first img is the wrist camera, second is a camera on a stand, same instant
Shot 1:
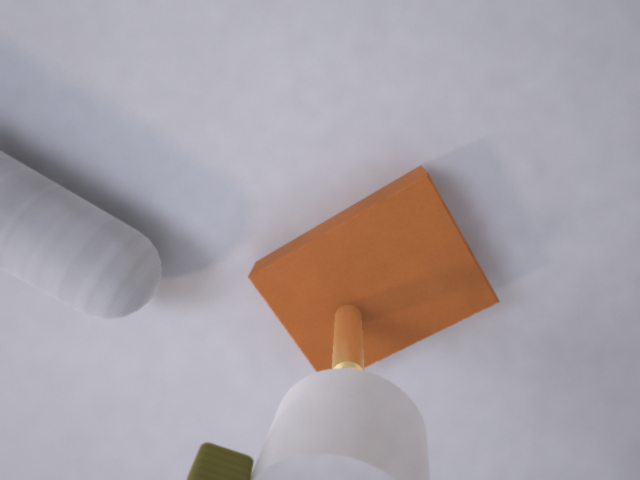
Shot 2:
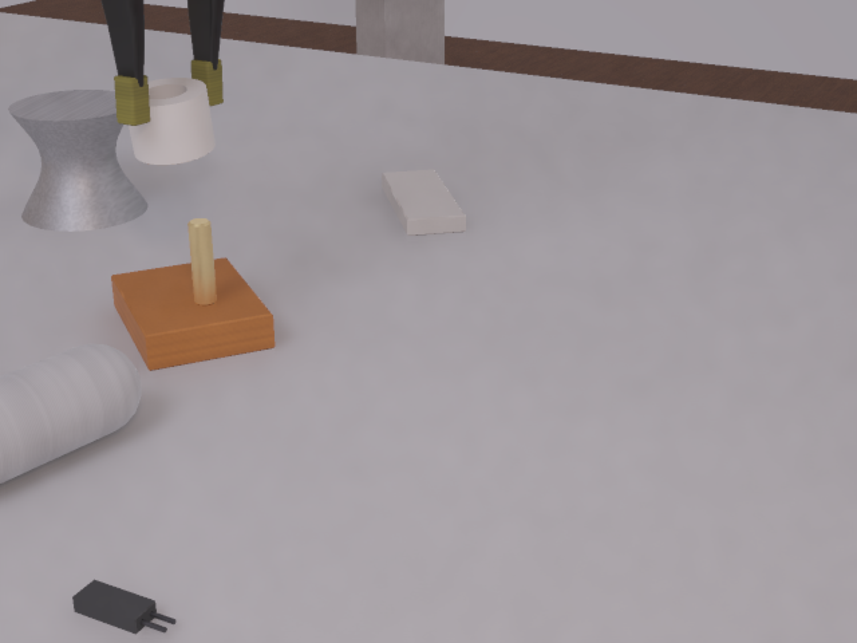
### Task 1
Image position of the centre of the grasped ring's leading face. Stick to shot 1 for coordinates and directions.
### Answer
(349, 433)
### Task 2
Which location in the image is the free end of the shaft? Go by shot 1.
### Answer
(347, 377)
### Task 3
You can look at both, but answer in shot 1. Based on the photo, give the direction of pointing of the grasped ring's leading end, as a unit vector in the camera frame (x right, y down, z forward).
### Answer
[0.17, -0.28, 0.95]
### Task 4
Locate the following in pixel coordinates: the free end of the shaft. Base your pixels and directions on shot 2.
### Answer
(199, 221)
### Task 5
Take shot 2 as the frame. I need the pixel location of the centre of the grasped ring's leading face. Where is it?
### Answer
(175, 149)
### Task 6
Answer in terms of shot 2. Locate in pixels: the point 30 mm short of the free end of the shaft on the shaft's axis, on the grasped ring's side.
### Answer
(192, 136)
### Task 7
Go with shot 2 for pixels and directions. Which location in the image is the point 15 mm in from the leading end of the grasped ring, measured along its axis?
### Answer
(167, 107)
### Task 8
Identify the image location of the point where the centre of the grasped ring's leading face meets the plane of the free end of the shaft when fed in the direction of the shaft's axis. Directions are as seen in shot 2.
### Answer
(181, 220)
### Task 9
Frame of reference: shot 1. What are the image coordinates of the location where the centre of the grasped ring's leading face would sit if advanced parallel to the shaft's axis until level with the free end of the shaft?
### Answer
(349, 354)
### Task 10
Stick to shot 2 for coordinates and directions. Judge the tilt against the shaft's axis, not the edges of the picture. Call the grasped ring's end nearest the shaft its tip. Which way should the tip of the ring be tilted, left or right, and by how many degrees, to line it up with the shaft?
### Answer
Left, 5 degrees
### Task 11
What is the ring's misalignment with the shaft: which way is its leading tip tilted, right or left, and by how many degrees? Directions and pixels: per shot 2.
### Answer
Right, 5 degrees
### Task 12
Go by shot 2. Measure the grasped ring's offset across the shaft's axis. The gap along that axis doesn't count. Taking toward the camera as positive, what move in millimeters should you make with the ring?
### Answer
2.4 mm
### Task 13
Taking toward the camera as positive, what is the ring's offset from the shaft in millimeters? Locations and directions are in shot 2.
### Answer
-2.4 mm
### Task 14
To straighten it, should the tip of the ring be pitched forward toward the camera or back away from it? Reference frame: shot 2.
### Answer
The tip should be pitched forward toward the camera.
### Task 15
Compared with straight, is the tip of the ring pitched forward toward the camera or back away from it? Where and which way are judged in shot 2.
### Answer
The tip is pitched back away from the camera.
